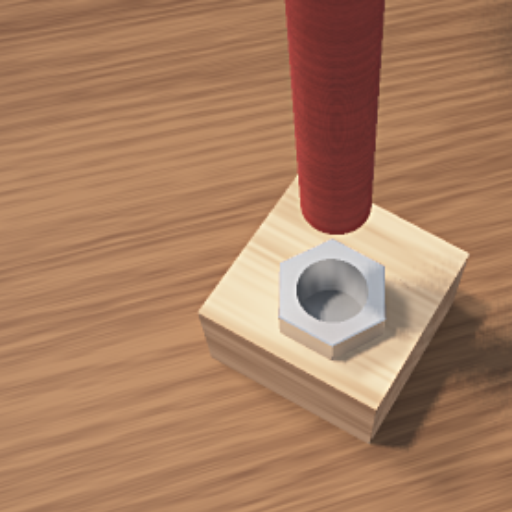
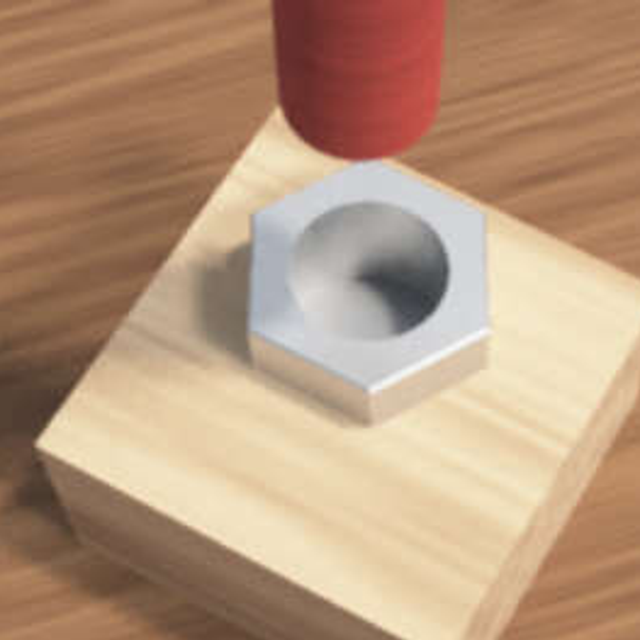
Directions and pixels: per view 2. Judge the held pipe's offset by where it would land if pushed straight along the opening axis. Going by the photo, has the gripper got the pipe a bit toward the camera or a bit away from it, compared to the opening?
A bit toward the camera, 1.8 mm.
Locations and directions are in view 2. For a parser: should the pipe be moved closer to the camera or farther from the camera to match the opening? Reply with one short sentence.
It should be moved farther from the camera.
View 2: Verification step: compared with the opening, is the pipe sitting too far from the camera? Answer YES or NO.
NO
